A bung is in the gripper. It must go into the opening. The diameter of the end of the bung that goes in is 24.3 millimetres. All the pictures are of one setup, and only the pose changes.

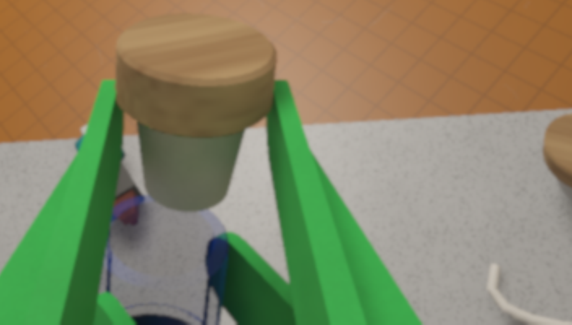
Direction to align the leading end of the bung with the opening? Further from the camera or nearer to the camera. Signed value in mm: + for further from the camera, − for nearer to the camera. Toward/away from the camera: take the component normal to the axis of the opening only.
2.6
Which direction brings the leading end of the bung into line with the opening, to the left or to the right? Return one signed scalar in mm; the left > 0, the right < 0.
4.7
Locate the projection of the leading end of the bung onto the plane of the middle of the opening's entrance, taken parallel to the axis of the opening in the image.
(181, 245)

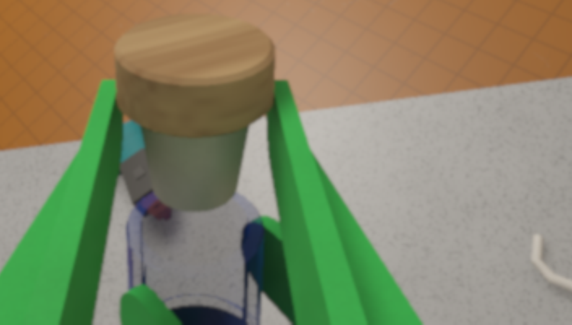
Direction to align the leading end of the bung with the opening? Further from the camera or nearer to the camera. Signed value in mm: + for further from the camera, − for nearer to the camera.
0.0
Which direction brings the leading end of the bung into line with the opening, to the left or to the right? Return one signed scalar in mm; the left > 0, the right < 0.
0.0
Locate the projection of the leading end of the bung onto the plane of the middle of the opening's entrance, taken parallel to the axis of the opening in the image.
(195, 223)

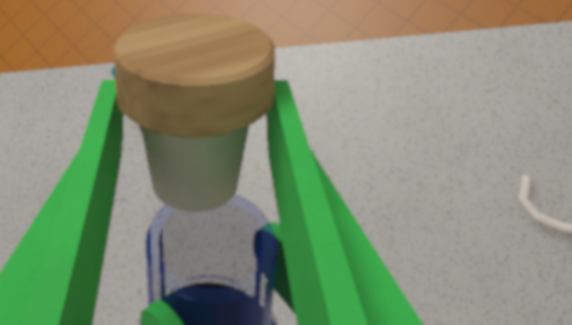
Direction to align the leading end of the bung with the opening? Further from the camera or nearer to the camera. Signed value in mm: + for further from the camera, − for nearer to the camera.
1.0
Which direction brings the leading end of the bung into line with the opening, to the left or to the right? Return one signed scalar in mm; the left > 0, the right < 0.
-3.9
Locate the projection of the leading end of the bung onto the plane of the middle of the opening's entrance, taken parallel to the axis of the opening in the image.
(194, 243)

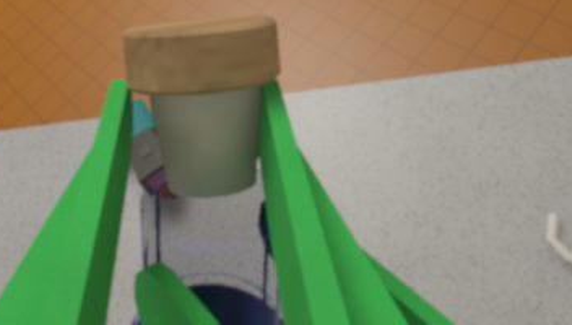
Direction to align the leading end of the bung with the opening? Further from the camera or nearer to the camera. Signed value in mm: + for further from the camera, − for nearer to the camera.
0.0
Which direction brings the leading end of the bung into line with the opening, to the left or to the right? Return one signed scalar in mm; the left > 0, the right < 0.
0.0
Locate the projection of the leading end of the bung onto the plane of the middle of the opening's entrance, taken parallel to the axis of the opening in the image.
(212, 199)

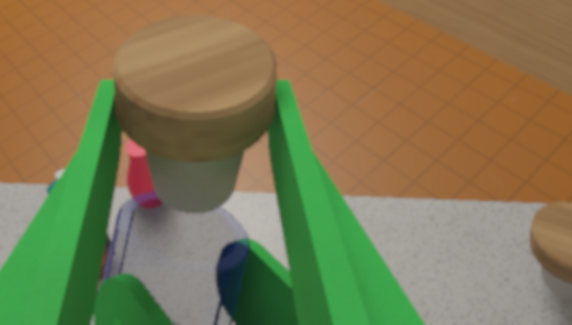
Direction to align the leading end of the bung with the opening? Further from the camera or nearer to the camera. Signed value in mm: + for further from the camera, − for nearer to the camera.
-0.4
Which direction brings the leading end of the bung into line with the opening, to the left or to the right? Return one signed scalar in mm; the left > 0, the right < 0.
-0.1
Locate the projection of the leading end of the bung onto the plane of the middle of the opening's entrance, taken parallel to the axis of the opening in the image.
(183, 226)

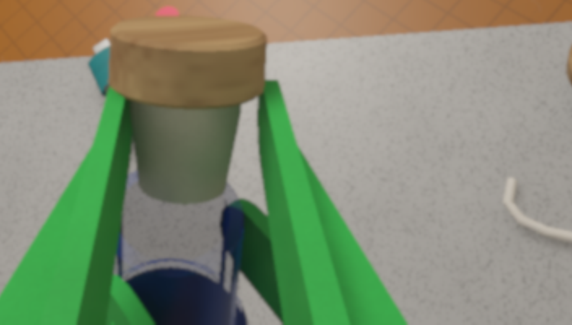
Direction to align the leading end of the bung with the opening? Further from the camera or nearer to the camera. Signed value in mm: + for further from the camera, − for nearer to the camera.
-1.4
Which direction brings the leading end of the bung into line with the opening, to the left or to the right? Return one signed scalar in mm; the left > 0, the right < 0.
1.7
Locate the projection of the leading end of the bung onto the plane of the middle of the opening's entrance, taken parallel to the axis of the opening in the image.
(181, 208)

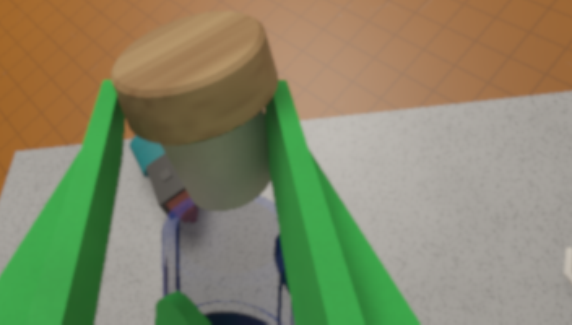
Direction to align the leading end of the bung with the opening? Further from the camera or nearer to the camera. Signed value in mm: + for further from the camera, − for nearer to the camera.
-0.1
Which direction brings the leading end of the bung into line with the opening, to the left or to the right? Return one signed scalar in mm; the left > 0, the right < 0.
0.0
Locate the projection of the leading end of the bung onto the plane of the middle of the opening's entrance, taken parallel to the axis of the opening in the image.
(229, 231)

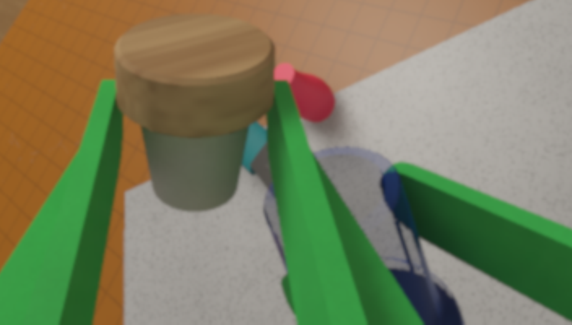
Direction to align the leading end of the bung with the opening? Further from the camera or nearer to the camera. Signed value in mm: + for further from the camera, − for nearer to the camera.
-4.3
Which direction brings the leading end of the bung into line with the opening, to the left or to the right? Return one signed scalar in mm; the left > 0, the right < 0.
-27.8
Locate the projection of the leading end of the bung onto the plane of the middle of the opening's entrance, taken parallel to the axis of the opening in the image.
(212, 224)
